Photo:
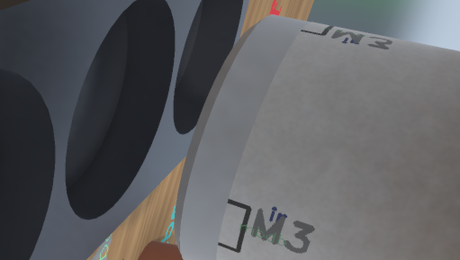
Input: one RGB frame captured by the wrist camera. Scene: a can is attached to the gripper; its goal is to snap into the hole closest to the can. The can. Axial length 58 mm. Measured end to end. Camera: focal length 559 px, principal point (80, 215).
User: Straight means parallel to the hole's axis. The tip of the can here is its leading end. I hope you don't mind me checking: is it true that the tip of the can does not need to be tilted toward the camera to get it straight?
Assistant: No
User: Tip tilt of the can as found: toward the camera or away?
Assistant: As found, the tip is tilted 2° away from the camera.
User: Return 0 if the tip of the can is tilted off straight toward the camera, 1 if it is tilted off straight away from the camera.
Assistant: 1
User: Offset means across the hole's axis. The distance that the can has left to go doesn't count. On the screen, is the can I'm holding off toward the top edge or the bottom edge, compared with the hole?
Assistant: top
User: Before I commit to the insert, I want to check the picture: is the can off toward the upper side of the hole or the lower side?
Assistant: It's off toward the upper side in the picture.
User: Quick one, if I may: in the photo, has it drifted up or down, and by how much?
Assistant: Up, 1 mm
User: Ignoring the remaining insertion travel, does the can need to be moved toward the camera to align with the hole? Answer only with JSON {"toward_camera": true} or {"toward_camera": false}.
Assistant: {"toward_camera": false}
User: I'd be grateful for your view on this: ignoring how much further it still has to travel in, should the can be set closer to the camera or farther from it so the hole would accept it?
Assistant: farther
